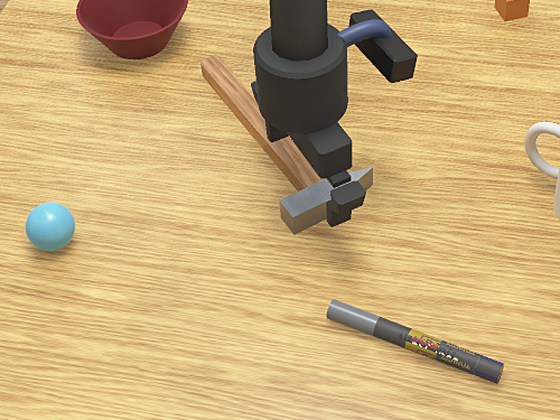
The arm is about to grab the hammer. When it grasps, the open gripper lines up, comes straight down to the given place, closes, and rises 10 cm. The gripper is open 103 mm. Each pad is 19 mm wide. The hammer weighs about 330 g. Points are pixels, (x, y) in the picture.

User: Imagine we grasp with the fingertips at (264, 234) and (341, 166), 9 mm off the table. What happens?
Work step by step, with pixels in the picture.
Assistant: Way in: clear.
The fingers overlap it by 14 mm from their tips.
Width at the pads: 56 mm
Once gripped, the pads press on it about 15° from head-on.
Weight: about 330 g
Center of mass: (313, 189), 12 mm horizontally from the middle of where it's gripped
The pads can hold that.
Answer: It's held firmly, and lifts cleanly.
